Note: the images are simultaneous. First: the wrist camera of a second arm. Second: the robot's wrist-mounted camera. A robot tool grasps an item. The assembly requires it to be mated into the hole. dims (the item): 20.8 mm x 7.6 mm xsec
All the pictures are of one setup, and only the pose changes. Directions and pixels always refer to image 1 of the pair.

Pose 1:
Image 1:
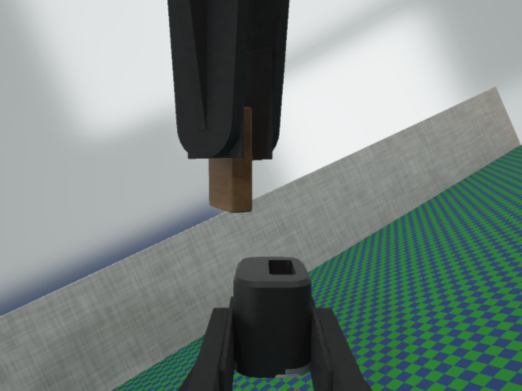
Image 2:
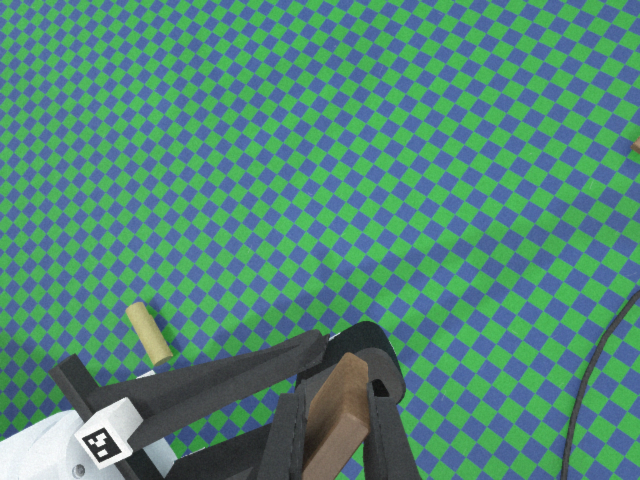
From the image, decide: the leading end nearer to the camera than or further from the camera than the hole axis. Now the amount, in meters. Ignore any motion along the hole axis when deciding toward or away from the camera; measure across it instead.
0.0025 m further

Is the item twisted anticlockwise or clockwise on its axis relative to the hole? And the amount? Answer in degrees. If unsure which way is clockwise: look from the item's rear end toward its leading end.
27° anticlockwise
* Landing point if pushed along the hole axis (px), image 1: x=229, y=265

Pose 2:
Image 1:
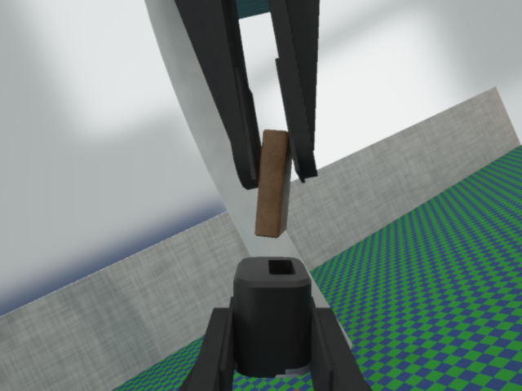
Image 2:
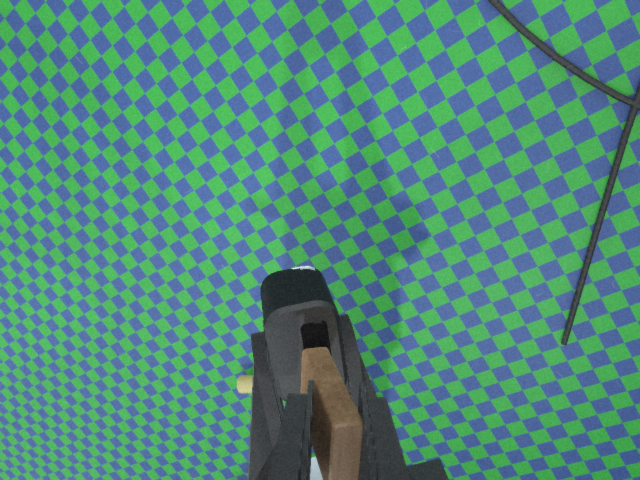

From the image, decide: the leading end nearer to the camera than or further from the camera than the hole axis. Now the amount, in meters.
0.0009 m nearer

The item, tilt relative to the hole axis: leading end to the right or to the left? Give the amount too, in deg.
5° left

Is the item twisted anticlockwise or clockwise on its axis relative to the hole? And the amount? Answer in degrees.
10° clockwise
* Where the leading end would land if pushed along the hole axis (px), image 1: x=271, y=267

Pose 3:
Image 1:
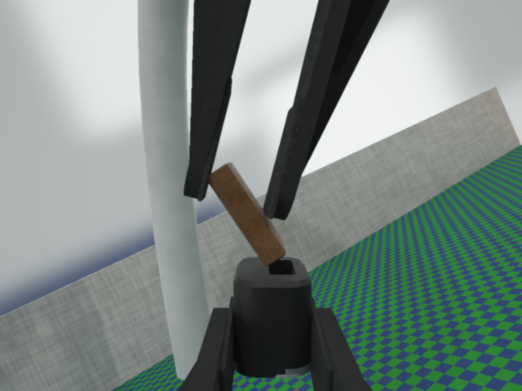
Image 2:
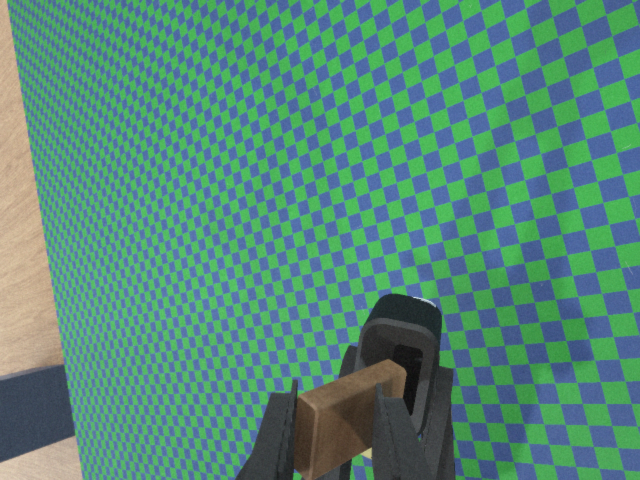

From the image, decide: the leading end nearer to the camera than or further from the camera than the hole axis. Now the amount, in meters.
0.0027 m nearer

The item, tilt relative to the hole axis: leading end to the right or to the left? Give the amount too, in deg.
33° right

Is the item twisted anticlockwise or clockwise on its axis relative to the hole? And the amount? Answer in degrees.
1° clockwise
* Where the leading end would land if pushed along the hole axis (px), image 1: x=274, y=268
